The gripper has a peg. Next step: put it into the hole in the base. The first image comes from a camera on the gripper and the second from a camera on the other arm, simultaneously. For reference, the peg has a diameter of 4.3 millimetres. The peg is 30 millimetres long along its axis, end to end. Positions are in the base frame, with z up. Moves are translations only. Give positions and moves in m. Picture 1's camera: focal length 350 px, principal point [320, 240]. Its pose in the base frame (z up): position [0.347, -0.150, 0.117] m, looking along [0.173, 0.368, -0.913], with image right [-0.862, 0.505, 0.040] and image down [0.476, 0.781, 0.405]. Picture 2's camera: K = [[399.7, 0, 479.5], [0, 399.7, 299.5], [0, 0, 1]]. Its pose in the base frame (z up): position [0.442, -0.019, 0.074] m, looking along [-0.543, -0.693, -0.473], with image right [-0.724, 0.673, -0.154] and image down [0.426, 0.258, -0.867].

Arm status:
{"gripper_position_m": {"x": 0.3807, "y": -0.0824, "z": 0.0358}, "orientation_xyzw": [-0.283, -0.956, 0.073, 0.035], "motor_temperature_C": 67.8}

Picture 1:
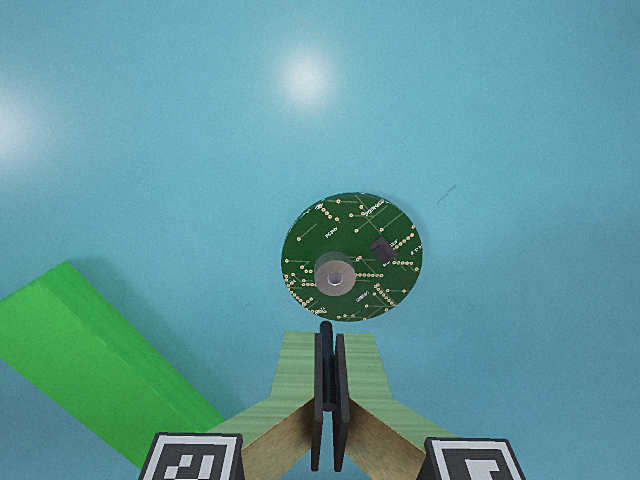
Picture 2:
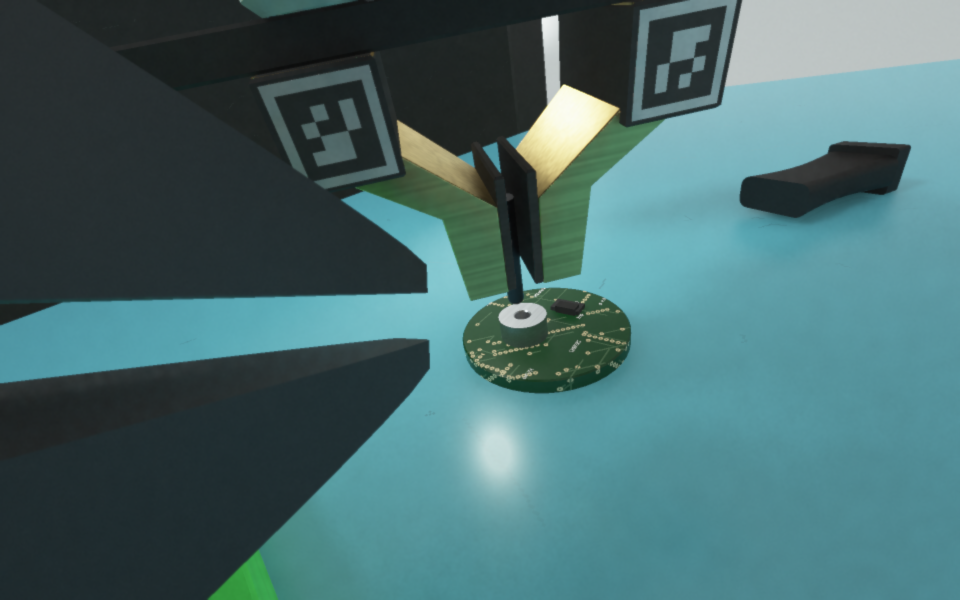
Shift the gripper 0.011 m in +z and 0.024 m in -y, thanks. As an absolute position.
{"x": 0.3807, "y": -0.1064, "z": 0.0468}
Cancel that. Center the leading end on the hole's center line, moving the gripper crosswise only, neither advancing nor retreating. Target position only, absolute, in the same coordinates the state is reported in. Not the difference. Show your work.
Now at {"x": 0.3807, "y": -0.0824, "z": 0.0358}
Move by {"x": -0.0085, "y": -0.0070, "z": 0.0000}
x: 0.3807 - 0.0085 = 0.3722
y: -0.0824 - 0.0070 = -0.0894
z: 0.0358 + 0.0000 = 0.0358
Answer: {"x": 0.3722, "y": -0.0894, "z": 0.0358}
